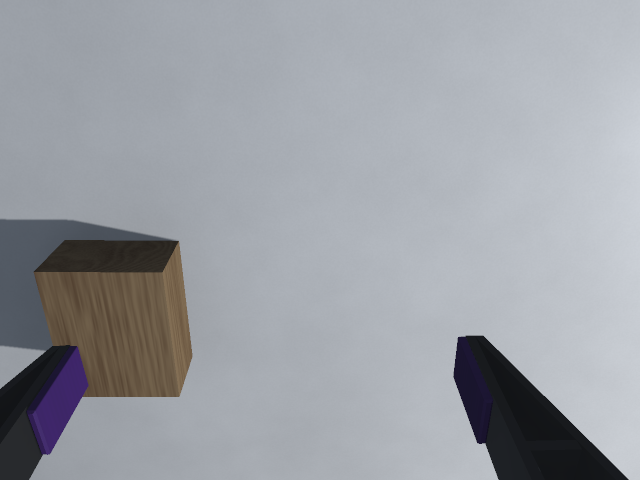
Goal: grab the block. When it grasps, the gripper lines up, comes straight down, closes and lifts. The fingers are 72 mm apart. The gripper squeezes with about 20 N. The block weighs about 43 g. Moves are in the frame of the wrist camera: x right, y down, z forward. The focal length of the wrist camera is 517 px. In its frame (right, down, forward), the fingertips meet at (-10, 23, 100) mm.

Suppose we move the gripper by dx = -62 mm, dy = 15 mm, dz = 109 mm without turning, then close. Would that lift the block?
Yes.

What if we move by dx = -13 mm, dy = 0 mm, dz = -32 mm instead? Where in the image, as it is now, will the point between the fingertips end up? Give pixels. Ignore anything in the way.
(145, 417)

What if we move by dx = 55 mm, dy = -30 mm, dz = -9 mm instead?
(573, 202)

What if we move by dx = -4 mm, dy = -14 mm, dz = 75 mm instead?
(278, 266)

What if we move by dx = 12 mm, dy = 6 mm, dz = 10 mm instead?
(330, 378)
